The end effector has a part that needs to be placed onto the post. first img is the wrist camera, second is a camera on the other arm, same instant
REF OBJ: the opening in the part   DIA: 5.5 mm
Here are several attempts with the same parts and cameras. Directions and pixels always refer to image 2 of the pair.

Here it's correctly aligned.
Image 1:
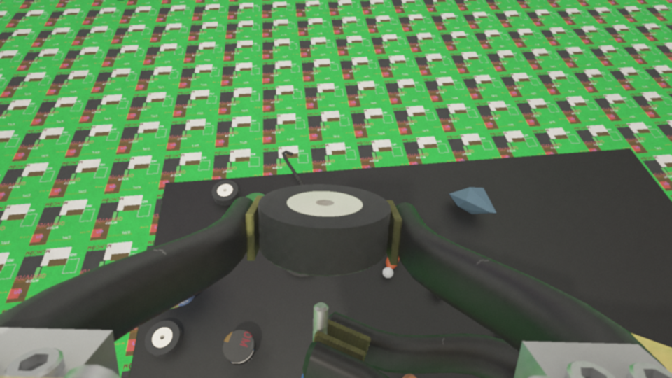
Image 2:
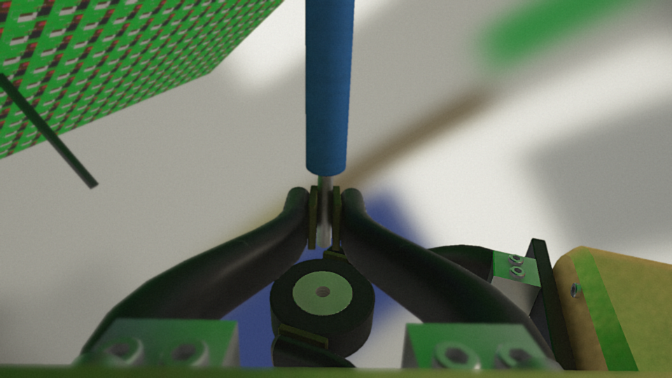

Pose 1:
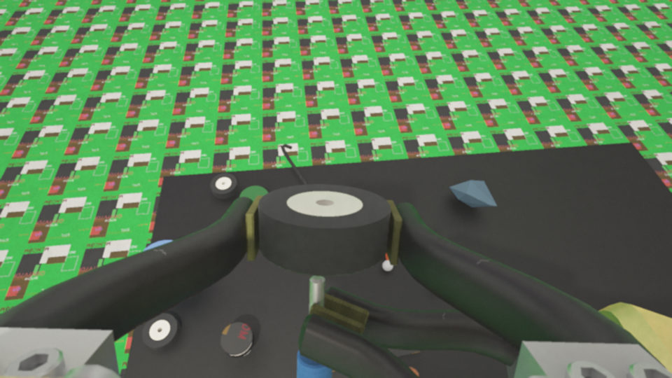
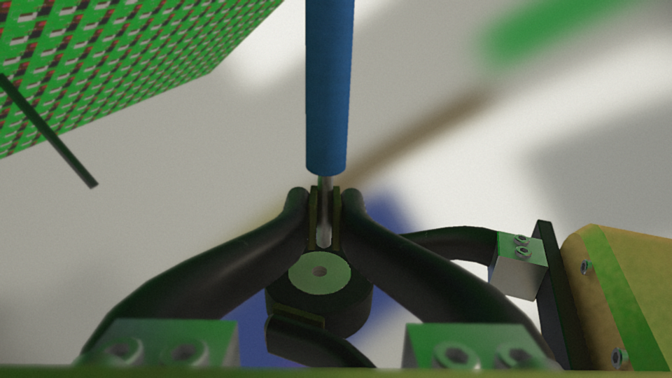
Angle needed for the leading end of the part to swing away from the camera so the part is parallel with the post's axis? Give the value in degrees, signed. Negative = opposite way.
0
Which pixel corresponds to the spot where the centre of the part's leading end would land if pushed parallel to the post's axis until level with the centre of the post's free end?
(319, 247)
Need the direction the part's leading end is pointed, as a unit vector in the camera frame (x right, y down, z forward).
[0.03, -0.87, -0.50]

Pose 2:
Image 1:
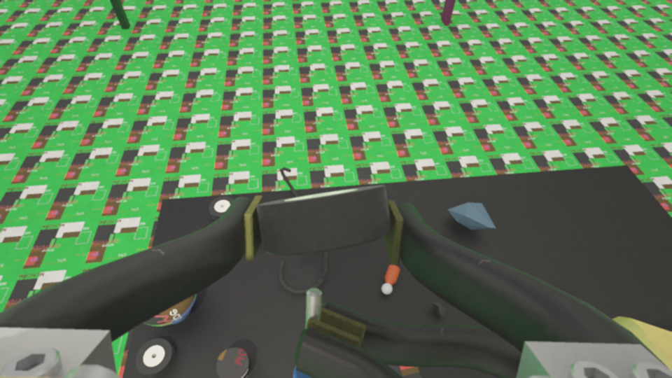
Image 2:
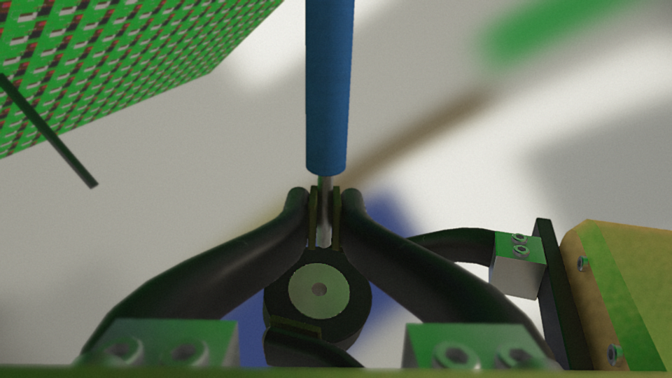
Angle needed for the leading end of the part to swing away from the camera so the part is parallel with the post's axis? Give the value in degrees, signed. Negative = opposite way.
14
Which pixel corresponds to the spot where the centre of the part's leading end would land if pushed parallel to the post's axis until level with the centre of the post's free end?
(320, 251)
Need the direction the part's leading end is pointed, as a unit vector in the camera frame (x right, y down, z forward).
[0.16, -0.71, -0.69]

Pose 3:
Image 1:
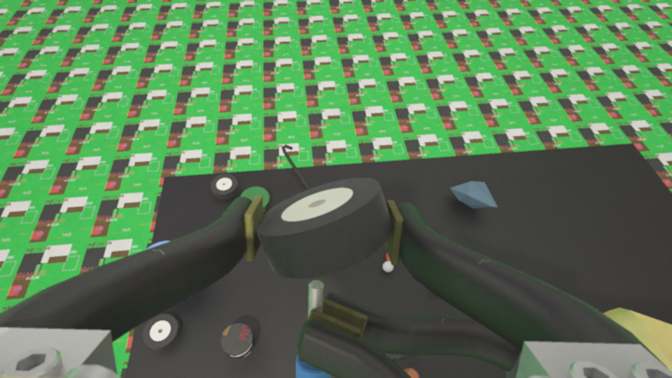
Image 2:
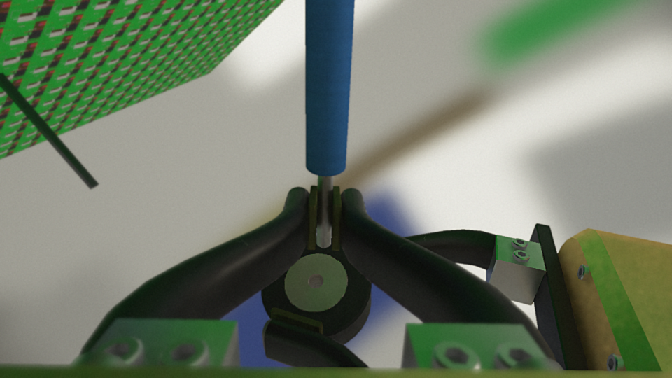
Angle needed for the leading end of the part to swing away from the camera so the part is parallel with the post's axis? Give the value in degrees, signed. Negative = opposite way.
20
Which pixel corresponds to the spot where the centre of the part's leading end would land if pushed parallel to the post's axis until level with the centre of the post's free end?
(316, 251)
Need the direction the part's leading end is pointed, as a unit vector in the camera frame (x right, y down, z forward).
[-0.07, -0.65, -0.76]

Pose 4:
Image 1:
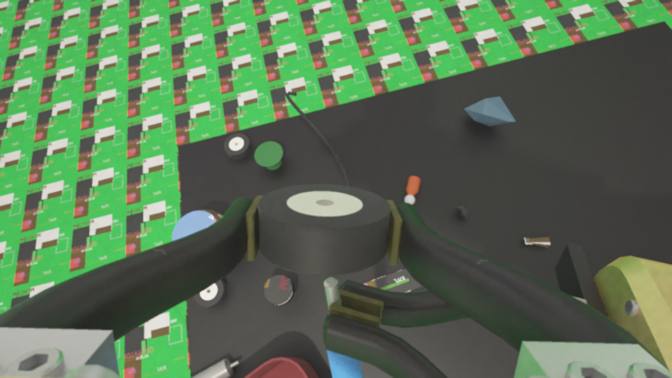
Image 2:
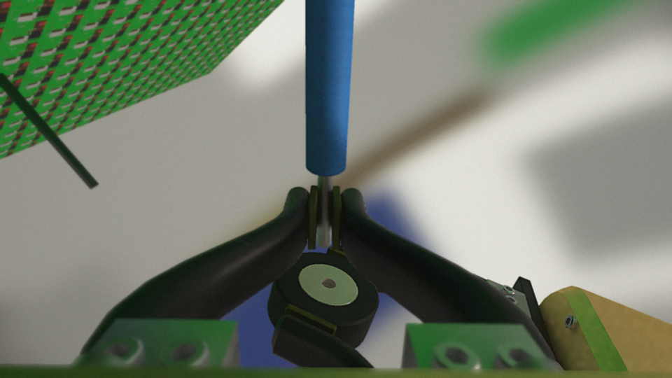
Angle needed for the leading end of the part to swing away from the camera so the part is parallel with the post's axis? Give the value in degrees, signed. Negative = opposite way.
-6
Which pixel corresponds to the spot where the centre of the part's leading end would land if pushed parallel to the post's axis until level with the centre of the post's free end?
(329, 246)
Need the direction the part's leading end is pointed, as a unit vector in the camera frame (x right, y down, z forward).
[0.27, -0.88, -0.39]

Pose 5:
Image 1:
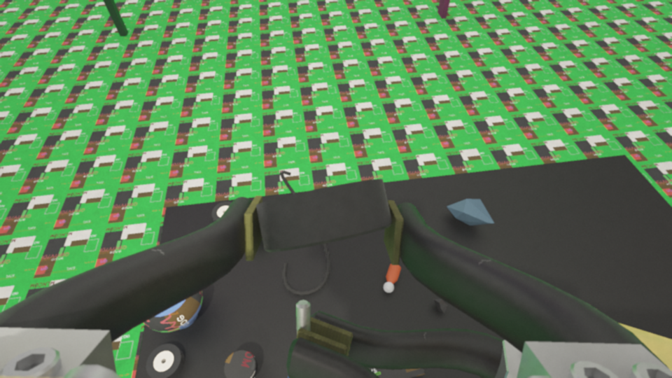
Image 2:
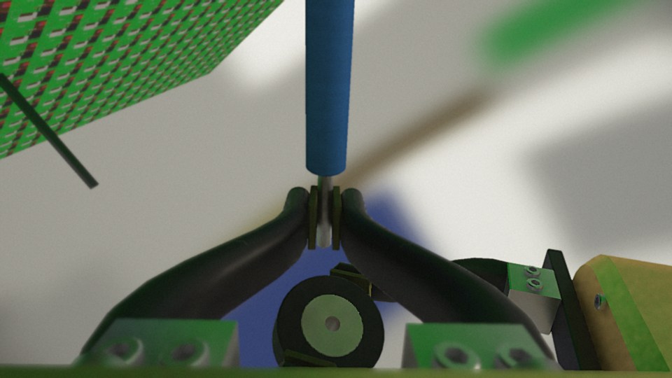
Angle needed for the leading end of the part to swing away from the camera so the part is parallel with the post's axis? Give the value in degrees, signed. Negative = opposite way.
17
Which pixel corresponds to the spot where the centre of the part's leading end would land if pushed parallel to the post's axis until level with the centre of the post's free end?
(335, 267)
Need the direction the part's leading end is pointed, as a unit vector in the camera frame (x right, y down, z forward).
[0.24, -0.66, -0.71]
